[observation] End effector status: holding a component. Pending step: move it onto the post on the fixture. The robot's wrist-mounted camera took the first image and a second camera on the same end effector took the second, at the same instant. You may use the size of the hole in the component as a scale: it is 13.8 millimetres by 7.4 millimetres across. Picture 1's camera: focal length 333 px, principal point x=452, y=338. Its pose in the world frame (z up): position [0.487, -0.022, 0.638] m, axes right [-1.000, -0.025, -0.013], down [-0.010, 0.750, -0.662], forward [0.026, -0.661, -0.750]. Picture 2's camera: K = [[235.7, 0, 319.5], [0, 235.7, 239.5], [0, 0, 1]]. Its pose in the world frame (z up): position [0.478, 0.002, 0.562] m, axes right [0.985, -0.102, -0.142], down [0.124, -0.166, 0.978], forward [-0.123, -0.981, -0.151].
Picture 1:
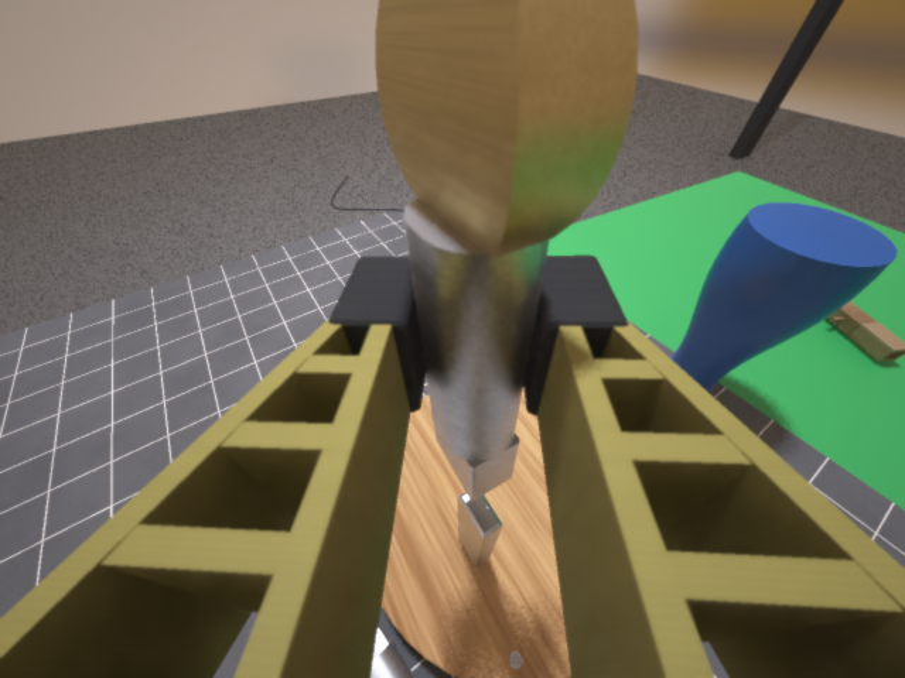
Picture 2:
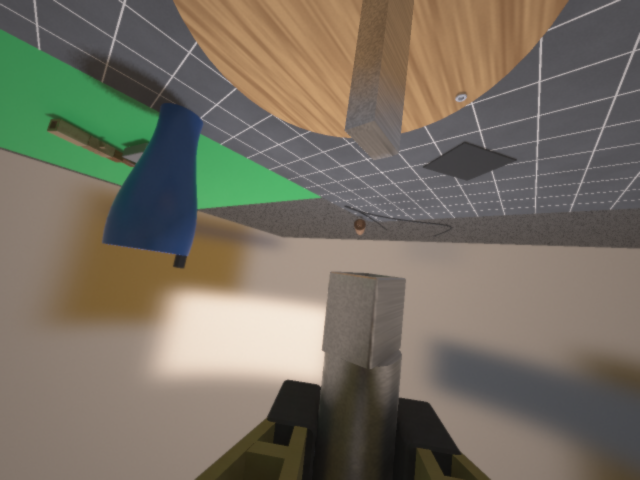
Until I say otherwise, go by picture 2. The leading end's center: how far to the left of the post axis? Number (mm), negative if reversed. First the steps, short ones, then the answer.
Leading end at x=370, y=274, post at x=372, y=146
Gap along the axis ≈ 28.9 mm
Pushed straight on, it lands at x=383, y=157
Its miss has a component of 11.8 px to the right
Scale that way ≈ 4.3 px/mm
Offset = 11.8 / 4.3 = 2.7 mm
Answer: -2.7
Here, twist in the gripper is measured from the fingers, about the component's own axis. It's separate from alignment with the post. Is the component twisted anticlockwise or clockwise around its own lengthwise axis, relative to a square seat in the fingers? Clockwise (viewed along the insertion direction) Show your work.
Across its leading end, its midline runs from x=348, y=271 to x=394, y=278
Square in the fingers, that would run from x=345, y=272 to x=395, y=277
So it's rolled about 32° anticlockwise
Answer: anticlockwise
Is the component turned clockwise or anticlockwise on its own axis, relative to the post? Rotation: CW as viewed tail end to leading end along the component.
clockwise
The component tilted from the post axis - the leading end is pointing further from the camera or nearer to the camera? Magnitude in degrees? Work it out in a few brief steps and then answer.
If it were straight, the component would be seen about 88° from end-on
It's seen about 92° from end-on
Its tail end leans 92 - 88 = 4° further from the camera, so its leading end points nearer to the camera
Answer: nearer, 4 degrees
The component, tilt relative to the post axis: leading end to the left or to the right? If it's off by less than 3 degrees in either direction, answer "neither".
neither
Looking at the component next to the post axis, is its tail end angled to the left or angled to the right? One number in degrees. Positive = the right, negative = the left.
1
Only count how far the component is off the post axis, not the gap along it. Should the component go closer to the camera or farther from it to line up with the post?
Closer
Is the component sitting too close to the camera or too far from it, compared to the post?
Too far
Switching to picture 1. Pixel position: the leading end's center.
x=472, y=457
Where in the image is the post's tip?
x=480, y=509
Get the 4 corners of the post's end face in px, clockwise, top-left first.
x=462, y=497, x=476, y=488, x=498, y=523, x=484, y=533
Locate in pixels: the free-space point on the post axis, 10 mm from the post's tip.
x=481, y=499
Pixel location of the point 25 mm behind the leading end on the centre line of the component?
x=473, y=393
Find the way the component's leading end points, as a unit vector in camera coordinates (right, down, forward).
[0.04, 0.72, 0.70]
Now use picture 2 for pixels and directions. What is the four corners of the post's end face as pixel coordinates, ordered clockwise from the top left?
x=350, y=136, x=371, y=129, x=392, y=156, x=373, y=160
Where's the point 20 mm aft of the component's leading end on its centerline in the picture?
x=362, y=366
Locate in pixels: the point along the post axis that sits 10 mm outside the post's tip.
x=367, y=187
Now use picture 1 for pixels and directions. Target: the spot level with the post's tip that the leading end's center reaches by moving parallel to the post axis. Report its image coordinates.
x=469, y=494
